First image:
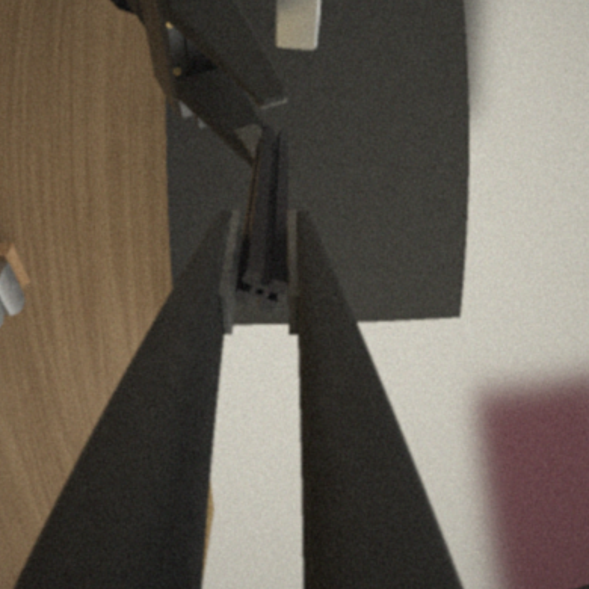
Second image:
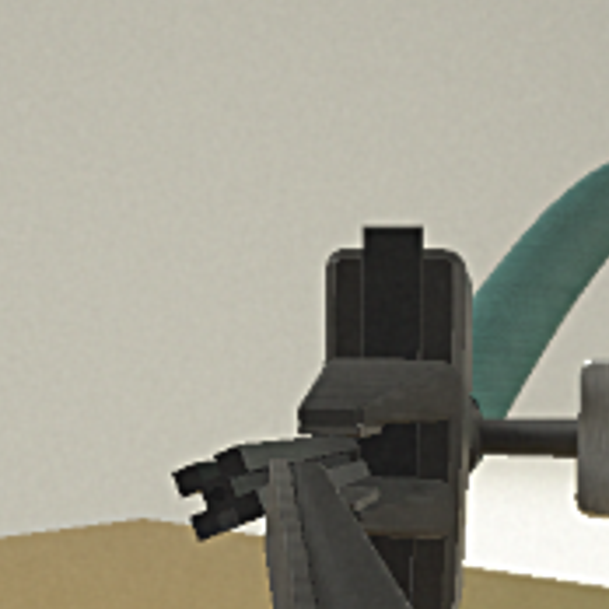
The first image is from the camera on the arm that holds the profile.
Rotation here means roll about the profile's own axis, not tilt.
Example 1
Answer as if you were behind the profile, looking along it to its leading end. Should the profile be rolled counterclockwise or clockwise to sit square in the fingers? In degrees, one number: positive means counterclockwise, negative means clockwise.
24
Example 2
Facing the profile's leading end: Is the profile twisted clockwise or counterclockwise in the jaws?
Counterclockwise
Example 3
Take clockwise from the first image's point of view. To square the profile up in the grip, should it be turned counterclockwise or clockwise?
Counterclockwise
